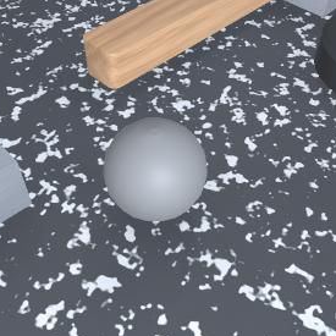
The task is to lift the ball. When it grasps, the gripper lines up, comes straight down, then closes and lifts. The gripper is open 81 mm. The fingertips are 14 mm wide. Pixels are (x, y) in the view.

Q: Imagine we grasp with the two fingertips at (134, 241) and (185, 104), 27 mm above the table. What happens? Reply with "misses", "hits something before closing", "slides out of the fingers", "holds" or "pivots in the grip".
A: holds
